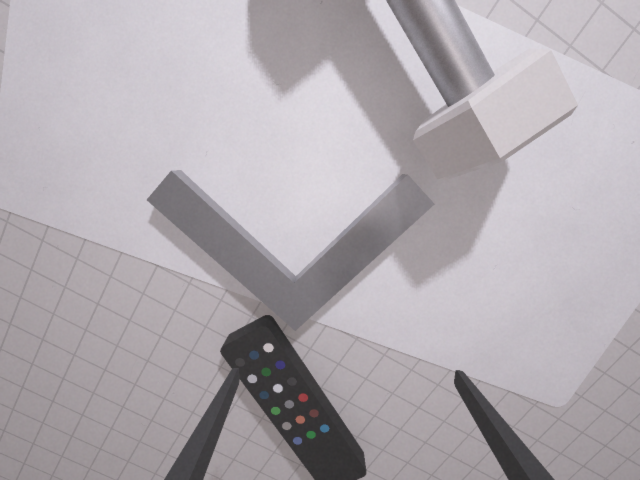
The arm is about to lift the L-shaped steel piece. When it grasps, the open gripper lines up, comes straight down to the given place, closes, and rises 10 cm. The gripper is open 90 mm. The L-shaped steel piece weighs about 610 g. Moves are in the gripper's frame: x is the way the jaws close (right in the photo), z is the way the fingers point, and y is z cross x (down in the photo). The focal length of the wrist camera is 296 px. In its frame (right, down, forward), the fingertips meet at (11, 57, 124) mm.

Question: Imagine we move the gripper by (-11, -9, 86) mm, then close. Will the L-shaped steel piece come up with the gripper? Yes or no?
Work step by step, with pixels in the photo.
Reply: Open fingertips: (257, 277) and (387, 278)
Their height above the table: 7 mm
Way in: a finger hits the L-shaped steel piece at (255, 285).
Answer: No

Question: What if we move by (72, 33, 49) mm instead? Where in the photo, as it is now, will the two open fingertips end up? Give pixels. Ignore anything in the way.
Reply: (383, 366) and (533, 368)

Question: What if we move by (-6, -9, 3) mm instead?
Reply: (225, 350) and (439, 352)

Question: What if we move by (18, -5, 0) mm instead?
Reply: (282, 364) and (500, 366)

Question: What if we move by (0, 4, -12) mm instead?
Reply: (231, 404) and (466, 406)

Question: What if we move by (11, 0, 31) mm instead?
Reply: (277, 334) and (451, 336)

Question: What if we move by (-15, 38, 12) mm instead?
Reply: (221, 423) and (404, 425)

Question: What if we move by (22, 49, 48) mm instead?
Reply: (301, 388) and (447, 390)

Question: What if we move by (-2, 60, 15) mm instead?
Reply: (250, 453) and (424, 455)
